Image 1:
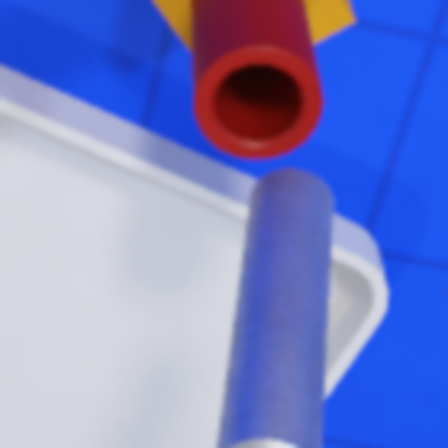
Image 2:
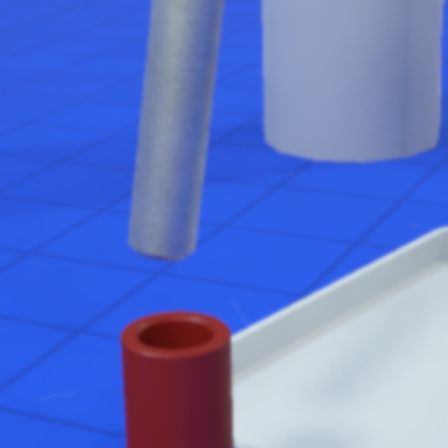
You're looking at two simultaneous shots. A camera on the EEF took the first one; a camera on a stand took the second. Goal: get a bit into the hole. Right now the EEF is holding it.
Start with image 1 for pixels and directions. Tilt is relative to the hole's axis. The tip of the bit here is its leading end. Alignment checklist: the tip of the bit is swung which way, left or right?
right
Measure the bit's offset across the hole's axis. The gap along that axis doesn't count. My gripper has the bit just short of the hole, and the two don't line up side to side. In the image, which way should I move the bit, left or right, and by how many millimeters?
Left, 3 mm
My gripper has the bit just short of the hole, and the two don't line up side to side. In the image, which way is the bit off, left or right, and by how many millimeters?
Right, 3 mm
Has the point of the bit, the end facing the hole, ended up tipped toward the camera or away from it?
Toward the camera
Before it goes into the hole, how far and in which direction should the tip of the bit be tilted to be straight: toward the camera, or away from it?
3° away from the camera
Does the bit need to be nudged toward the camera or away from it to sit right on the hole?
Toward it
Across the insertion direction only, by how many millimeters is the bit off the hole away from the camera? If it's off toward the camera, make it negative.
+9 mm
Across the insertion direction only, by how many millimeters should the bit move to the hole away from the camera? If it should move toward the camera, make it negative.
-9 mm
